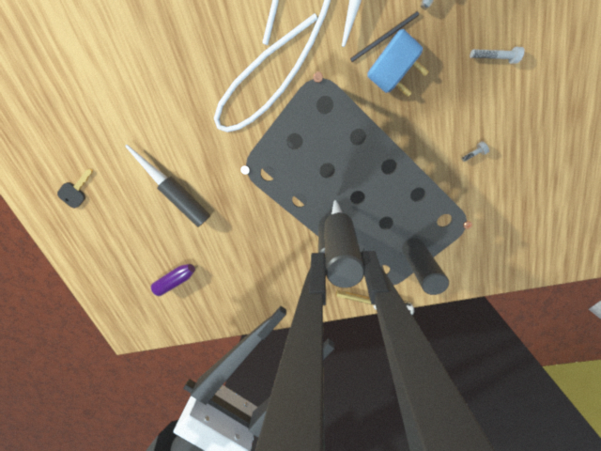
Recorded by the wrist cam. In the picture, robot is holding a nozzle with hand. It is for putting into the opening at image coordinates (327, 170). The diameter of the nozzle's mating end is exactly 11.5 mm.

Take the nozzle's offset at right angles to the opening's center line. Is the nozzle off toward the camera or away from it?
away
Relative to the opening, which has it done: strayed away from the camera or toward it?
away
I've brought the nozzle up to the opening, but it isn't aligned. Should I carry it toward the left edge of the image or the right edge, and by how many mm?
The left edge, 4 mm
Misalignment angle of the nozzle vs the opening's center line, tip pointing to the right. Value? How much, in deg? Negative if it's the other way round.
0
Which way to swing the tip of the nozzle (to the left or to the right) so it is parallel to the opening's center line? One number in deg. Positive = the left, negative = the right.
0
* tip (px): (335, 201)
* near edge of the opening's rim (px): (326, 162)
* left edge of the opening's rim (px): (319, 171)
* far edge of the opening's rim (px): (328, 178)
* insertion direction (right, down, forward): [0.07, -0.41, 0.91]
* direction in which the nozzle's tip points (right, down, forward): [0.07, -0.41, 0.91]
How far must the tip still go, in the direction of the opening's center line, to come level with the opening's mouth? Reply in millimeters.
Unclear when looking along the axis: probably 2 to 27 mm. A look from the side would help.
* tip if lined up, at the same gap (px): (327, 173)
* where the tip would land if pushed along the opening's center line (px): (334, 197)
